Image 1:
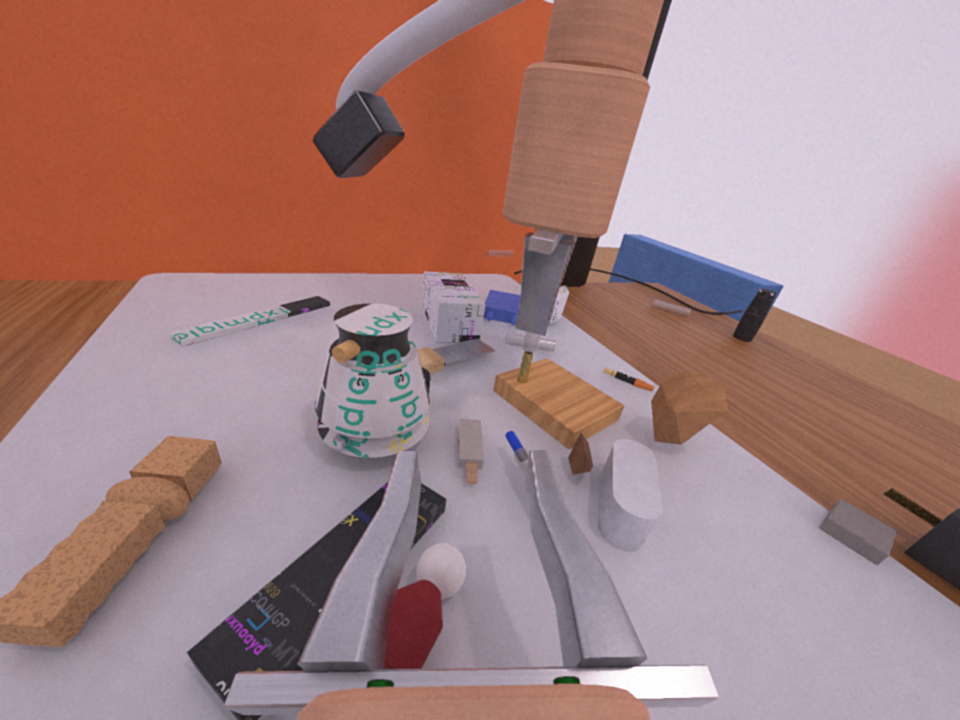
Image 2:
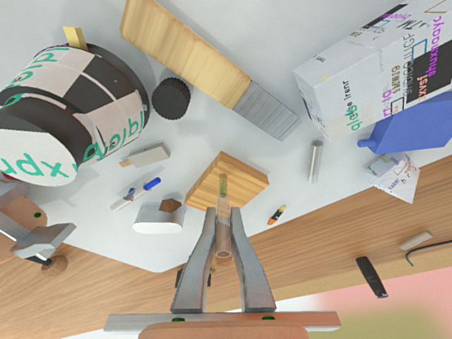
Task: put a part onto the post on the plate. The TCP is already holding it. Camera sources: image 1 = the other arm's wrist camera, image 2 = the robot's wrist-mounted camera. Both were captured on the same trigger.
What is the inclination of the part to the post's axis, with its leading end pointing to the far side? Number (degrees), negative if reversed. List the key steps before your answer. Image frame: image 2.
If it were straight, the part would be seen about 50° from end-on
It's seen about 50° from end-on
Its tail end leans 50 - 50 = 0°
Answer: 0
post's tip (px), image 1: (528, 352)
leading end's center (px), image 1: (529, 349)
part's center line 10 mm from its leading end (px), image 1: (532, 335)
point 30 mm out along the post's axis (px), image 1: (538, 309)
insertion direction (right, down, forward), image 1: [-0.13, 0.84, 0.52]
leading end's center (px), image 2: (223, 198)
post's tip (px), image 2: (223, 195)
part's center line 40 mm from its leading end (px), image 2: (223, 250)
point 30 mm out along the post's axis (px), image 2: (223, 230)
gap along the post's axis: 2.6 mm
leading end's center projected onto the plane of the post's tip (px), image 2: (223, 195)
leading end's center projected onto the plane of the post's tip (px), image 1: (528, 352)
